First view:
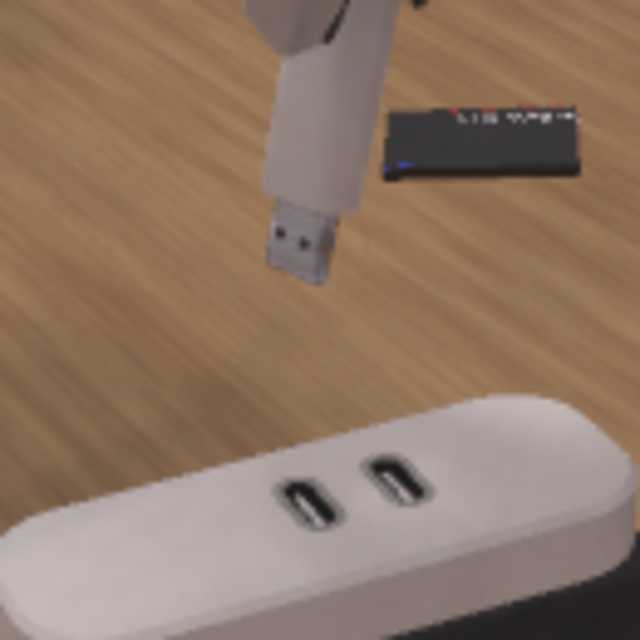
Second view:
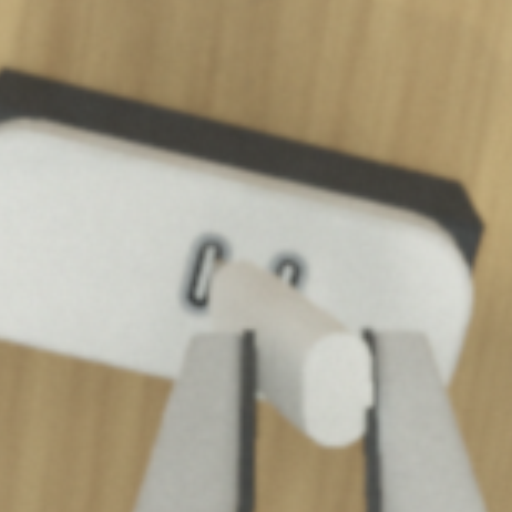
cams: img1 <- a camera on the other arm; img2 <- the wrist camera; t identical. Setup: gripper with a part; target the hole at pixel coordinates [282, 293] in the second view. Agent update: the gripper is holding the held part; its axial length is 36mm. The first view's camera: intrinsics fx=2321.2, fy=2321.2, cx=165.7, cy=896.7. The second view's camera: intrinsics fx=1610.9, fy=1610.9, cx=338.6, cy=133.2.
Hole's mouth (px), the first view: [397, 479]
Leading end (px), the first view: [295, 273]
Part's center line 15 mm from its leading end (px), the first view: [325, 115]
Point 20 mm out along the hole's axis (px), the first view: [395, 300]
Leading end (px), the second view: [220, 294]
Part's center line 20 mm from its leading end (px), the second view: [279, 342]
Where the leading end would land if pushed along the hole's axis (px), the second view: [225, 241]
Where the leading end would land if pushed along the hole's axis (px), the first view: [303, 478]
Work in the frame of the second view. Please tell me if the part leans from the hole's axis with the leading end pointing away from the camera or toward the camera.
Away
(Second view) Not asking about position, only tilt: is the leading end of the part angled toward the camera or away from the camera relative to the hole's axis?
Away
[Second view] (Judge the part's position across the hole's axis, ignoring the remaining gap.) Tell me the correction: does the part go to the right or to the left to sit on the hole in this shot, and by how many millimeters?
To the right, 7.2 millimeters
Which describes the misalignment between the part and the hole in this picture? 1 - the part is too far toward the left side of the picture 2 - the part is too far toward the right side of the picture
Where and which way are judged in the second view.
1
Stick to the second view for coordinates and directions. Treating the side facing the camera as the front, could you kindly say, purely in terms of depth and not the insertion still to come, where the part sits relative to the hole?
In front of it
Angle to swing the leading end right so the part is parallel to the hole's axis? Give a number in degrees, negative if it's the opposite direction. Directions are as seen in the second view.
+18
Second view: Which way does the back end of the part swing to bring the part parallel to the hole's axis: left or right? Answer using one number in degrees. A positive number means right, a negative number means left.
-18
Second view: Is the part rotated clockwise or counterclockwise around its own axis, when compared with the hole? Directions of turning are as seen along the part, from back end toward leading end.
Counterclockwise
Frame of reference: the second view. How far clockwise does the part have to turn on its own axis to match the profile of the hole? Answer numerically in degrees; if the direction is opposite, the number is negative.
+15
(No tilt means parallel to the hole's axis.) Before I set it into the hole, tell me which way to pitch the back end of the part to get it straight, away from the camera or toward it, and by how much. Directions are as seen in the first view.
Toward the camera by 13°
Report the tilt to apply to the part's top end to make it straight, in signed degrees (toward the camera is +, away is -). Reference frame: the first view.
+13°
